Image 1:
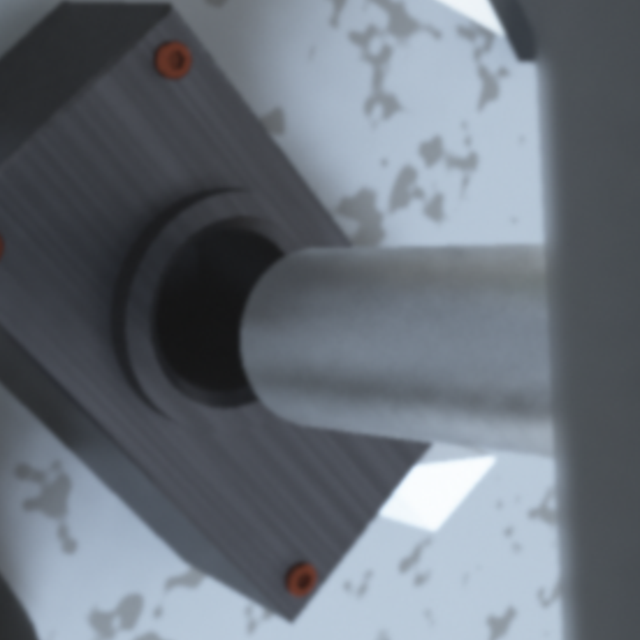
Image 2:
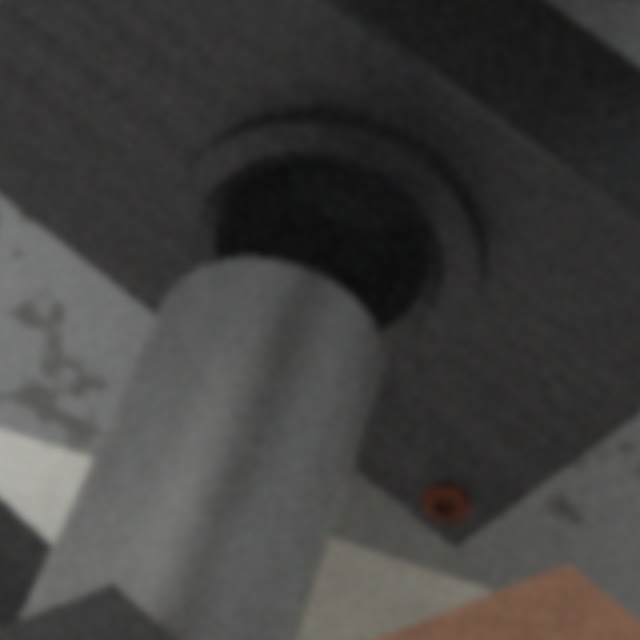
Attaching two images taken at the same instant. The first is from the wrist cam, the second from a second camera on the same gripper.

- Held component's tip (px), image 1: [317, 336]
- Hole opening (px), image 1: [237, 312]
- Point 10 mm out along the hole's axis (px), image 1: [276, 324]
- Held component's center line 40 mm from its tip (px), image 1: [521, 348]
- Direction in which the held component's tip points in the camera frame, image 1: [-0.67, 0.02, 0.75]
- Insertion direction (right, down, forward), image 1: [-0.67, -0.13, 0.73]
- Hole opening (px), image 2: [313, 260]
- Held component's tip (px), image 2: [267, 345]
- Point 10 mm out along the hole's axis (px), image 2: [290, 302]
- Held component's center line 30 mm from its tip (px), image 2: [194, 534]
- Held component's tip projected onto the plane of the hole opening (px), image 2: [313, 261]
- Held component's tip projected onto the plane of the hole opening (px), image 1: [238, 312]

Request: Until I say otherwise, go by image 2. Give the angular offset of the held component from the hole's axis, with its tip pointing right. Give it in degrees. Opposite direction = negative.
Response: -5

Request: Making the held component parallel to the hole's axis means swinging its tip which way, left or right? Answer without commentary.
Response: Right

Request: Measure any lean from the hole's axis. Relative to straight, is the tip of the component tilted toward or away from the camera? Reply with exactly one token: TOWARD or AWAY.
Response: TOWARD

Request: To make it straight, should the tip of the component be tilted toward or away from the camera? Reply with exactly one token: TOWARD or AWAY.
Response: AWAY

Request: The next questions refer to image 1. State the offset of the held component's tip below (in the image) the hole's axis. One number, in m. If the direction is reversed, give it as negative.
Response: -0.0001
